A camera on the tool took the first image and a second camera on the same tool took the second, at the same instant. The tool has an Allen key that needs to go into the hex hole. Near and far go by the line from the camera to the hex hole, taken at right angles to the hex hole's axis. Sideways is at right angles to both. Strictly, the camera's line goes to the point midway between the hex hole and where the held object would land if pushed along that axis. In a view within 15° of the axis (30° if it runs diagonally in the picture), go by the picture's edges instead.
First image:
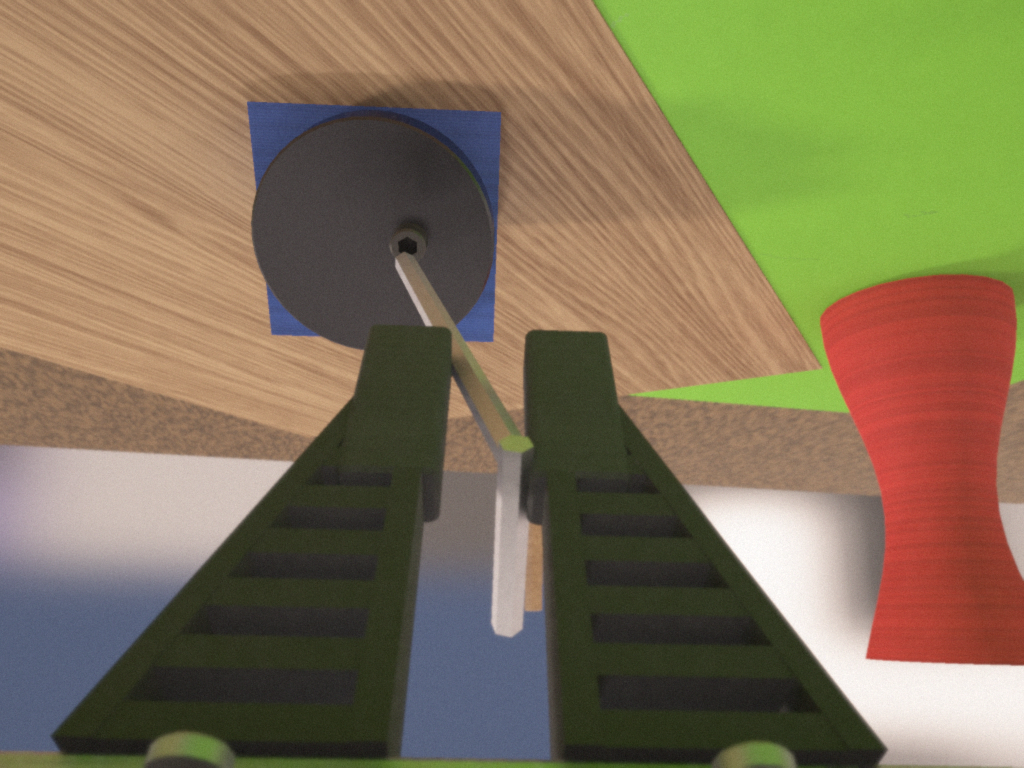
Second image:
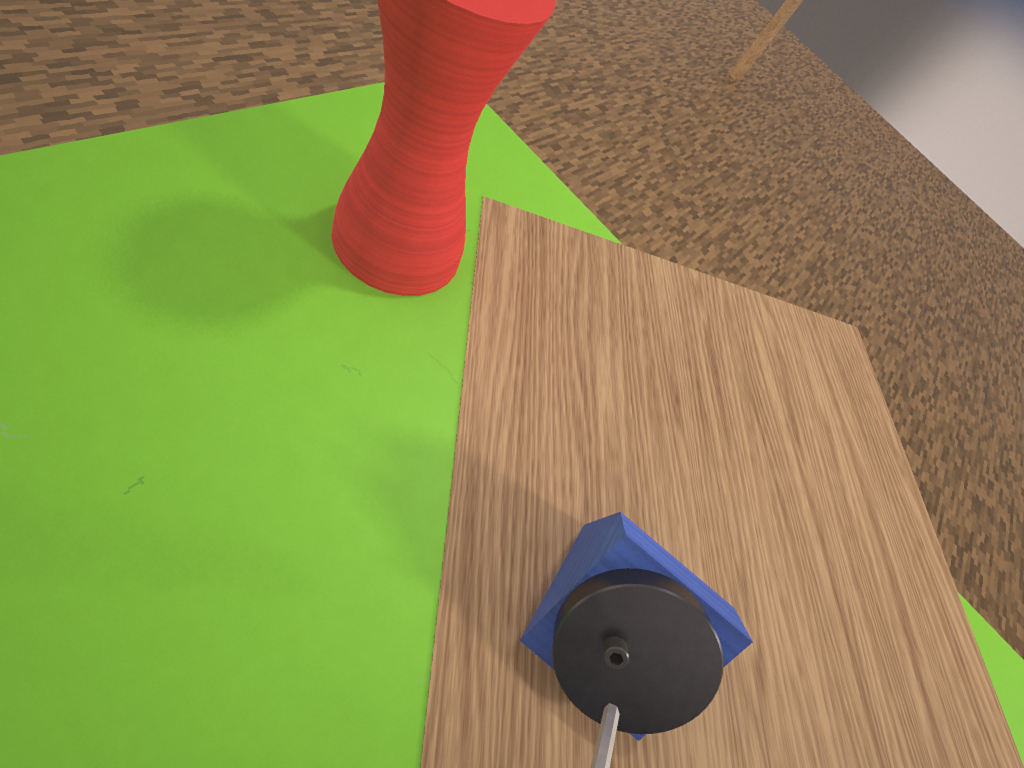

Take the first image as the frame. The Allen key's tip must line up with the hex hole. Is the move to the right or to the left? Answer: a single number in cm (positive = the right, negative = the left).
-0.03

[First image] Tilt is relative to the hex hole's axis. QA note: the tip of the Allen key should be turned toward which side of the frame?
Right

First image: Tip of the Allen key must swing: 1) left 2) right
2

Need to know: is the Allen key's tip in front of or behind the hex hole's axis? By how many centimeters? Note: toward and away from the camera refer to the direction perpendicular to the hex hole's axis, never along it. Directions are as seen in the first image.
0.27 cm in front
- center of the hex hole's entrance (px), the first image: (407, 247)
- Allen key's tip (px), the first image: (404, 261)
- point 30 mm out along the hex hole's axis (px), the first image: (388, 302)
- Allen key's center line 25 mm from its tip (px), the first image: (433, 313)
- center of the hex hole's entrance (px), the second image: (616, 659)
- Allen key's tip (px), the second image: (612, 710)
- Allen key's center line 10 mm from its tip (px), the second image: (606, 738)
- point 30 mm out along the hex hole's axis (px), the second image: (629, 759)
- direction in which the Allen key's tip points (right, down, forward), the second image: [0.34, 0.03, 0.94]
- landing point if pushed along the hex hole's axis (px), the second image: (607, 661)
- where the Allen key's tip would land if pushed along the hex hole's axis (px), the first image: (413, 234)

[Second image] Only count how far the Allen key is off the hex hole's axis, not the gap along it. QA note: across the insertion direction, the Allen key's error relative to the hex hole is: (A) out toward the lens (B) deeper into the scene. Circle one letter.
B
